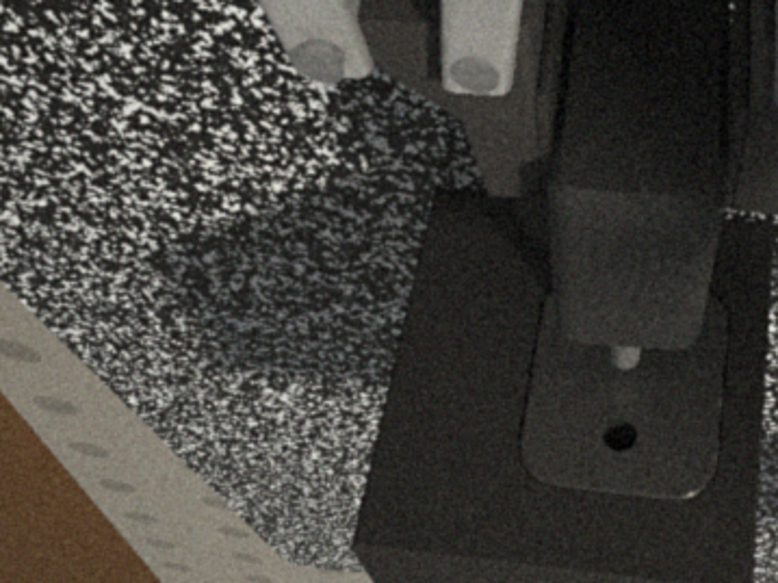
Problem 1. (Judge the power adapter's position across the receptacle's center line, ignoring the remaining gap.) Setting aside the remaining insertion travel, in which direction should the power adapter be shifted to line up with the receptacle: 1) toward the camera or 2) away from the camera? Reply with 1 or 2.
1
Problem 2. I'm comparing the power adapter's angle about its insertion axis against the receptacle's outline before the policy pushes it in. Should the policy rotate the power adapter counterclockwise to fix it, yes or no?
No.
